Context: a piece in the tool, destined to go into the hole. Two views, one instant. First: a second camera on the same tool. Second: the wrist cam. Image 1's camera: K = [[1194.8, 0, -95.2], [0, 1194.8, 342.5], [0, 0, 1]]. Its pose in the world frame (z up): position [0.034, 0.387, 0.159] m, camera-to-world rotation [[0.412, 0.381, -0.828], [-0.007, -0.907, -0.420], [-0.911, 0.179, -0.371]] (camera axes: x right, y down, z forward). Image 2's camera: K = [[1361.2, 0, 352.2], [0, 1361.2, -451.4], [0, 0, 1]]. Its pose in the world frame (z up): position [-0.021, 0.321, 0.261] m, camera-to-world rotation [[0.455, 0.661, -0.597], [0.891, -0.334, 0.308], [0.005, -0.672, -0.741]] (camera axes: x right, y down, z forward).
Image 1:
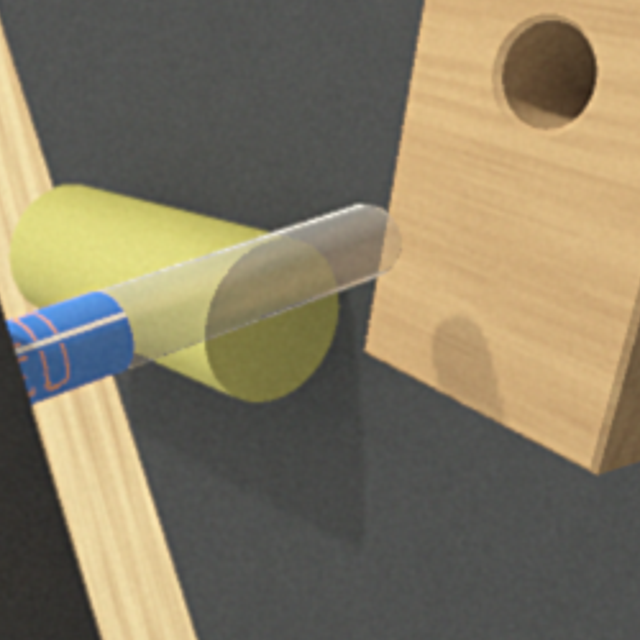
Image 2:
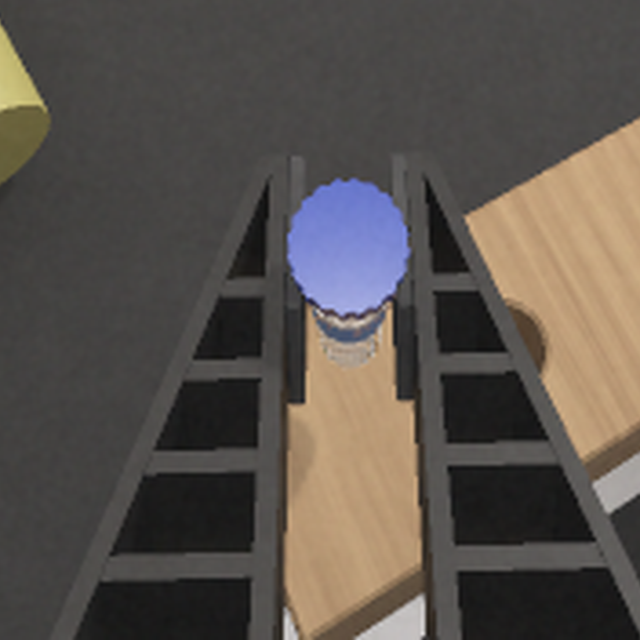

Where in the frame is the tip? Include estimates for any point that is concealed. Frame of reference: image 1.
(373, 238)
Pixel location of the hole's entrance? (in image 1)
(543, 76)
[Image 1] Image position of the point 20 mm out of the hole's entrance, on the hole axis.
(394, 96)
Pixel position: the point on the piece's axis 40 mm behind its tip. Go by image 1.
(93, 336)
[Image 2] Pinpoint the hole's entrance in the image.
(505, 348)
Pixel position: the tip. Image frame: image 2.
(349, 333)
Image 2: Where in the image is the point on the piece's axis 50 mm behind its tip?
(349, 286)
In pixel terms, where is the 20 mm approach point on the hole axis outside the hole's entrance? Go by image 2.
(519, 310)
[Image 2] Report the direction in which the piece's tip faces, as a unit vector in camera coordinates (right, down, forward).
[0.00, 0.57, 0.82]
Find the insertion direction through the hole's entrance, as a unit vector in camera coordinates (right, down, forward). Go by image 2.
[0.00, 0.67, 0.74]
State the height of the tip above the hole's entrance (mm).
9.4 mm
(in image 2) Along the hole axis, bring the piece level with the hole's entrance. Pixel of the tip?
(349, 350)
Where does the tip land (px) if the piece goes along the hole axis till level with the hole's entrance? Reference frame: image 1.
(436, 226)
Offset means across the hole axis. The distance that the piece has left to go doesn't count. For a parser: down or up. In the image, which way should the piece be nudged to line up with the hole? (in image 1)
up
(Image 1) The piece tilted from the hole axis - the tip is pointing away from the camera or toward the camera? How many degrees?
away, 5°
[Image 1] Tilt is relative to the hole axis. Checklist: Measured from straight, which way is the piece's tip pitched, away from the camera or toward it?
The tip is pitched 5° away from the camera.
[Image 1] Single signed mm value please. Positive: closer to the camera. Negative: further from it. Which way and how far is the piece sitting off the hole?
-16.1
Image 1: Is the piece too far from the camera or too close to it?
Too far from the camera, by 16.1 mm.
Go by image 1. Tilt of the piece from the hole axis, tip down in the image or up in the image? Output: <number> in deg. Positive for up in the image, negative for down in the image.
6
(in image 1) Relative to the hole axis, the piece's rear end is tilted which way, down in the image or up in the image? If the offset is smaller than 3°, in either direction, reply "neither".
down
